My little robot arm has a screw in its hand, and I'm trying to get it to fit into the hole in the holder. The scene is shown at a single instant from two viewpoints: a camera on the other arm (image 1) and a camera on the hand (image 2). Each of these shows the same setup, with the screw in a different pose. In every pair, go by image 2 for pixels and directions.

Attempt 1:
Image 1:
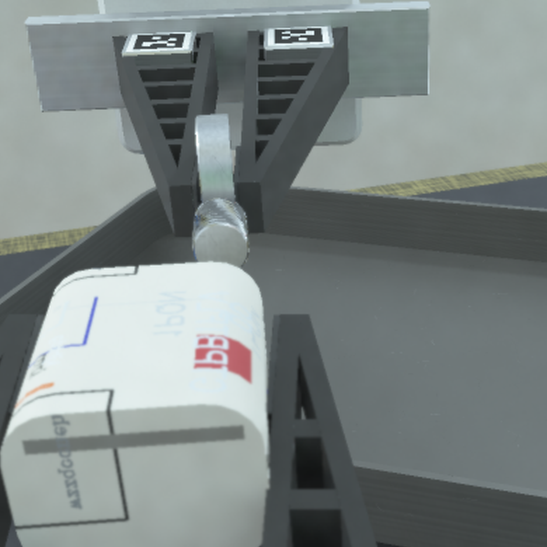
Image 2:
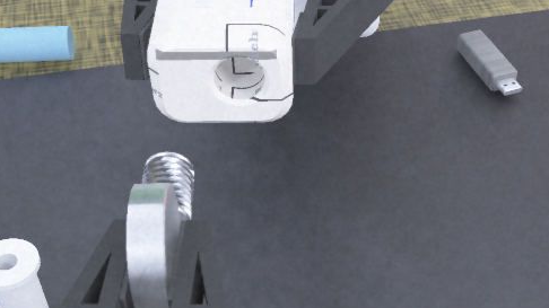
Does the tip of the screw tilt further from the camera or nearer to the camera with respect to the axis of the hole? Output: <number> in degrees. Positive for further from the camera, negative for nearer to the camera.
-2

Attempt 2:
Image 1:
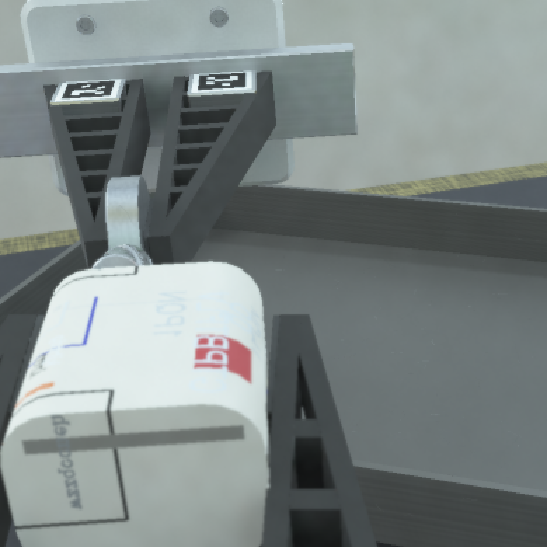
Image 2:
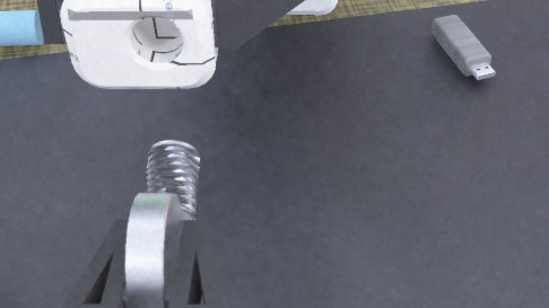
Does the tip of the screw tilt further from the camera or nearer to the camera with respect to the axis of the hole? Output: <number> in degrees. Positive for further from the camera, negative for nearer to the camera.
-16

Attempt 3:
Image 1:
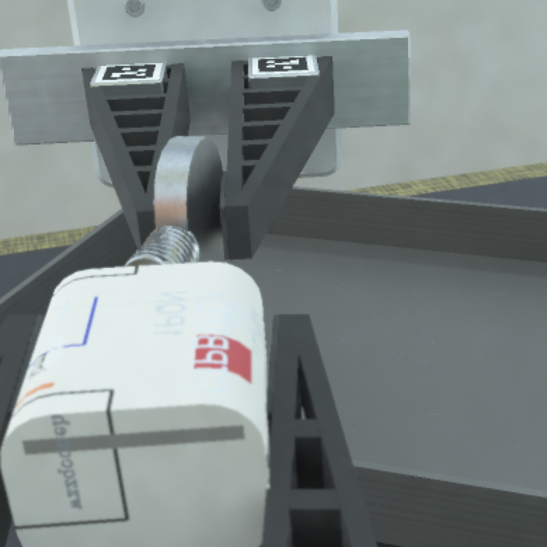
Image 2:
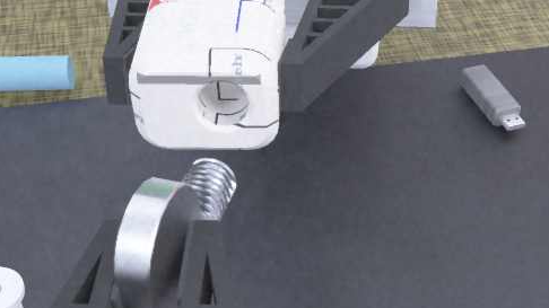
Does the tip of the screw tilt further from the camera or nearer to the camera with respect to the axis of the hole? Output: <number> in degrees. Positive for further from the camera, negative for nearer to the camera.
-4
